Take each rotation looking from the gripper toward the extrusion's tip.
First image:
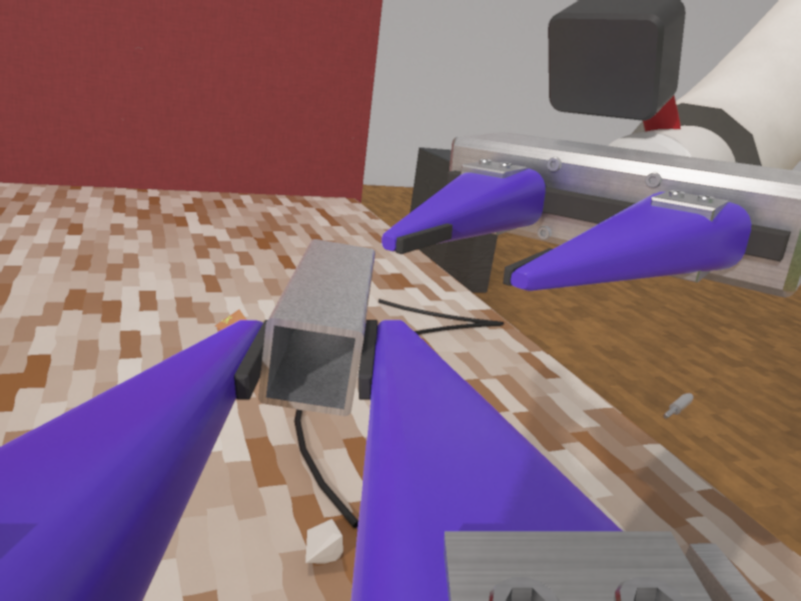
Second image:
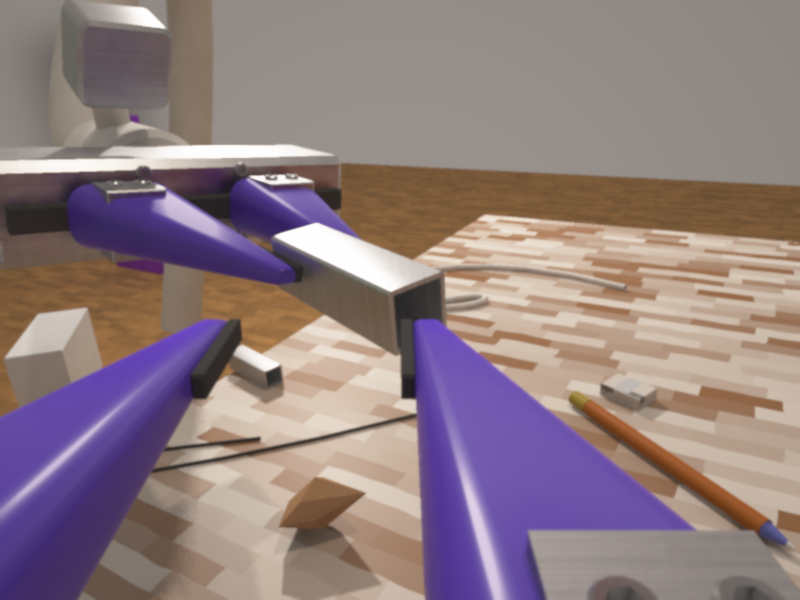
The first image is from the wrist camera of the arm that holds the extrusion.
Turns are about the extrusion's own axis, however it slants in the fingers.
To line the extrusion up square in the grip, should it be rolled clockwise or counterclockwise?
counterclockwise

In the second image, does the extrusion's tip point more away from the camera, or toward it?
toward

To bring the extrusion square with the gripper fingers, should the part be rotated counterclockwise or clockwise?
counterclockwise
